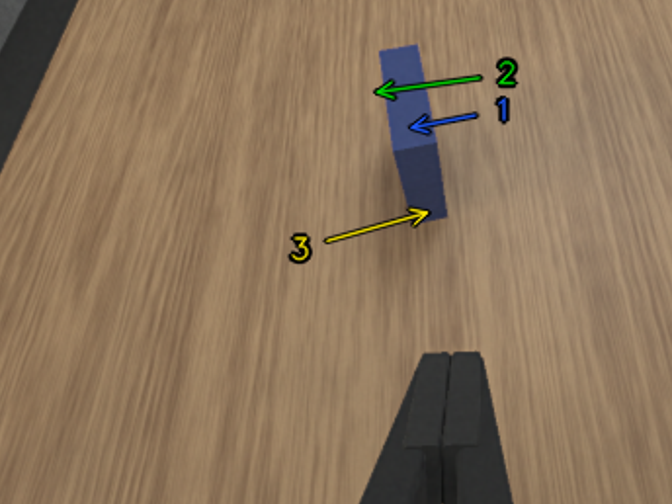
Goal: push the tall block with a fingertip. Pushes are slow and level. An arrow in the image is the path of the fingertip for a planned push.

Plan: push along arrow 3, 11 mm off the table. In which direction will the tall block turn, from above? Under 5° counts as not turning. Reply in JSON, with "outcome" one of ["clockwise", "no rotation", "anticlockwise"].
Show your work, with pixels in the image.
The push goes from [326, 240] to [427, 212].
In the image, it goes mostly right.
The center of mass is at [415, 138]. Projected to the push's height, it's at [420, 166].
The push's line passes below the center of mass.
Pushing right, below the center of mass, turns it counterclockwise.
Answer: {"outcome": "anticlockwise"}
